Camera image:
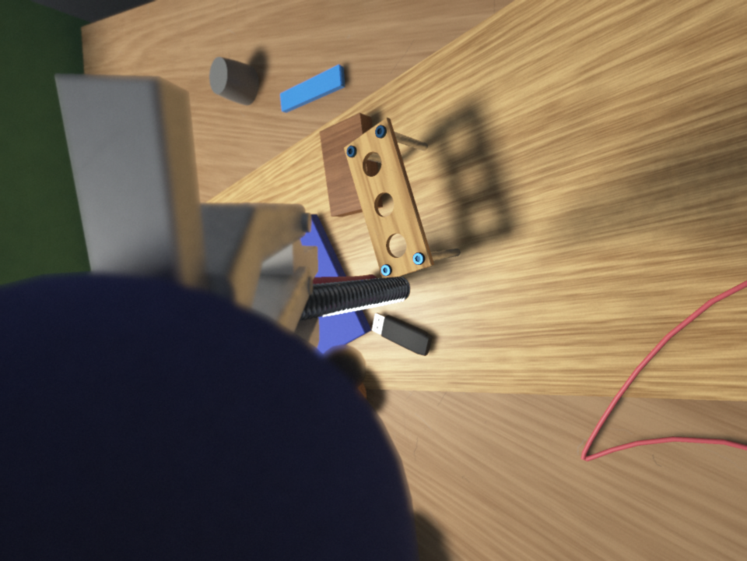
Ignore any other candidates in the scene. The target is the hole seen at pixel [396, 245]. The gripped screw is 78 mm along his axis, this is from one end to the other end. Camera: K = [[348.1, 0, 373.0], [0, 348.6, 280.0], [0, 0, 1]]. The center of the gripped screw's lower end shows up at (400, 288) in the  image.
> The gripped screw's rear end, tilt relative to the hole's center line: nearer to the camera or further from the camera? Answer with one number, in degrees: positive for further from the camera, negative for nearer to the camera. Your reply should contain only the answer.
1

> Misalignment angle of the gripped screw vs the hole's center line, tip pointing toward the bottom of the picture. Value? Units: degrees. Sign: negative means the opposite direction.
4

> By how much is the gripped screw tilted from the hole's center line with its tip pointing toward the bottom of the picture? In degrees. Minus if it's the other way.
4

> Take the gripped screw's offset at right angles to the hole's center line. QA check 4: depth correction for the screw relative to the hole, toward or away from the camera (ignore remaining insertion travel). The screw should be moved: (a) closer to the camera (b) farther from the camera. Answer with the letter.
b

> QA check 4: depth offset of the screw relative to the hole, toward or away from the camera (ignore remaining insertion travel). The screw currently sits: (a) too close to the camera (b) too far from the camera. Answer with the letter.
a

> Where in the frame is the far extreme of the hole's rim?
(386, 247)

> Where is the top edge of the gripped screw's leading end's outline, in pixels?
(399, 276)

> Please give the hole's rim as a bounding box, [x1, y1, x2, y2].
[386, 233, 406, 257]

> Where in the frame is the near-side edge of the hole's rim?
(406, 243)

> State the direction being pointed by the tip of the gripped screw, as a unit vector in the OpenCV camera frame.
[0.63, -0.06, 0.77]

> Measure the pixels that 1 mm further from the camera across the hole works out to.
1.5

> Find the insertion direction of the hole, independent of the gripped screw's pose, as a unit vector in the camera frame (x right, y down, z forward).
[0.60, -0.13, 0.79]

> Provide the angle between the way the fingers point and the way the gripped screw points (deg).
40°

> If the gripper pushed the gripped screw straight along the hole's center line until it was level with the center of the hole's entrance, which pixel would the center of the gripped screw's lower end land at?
(427, 281)
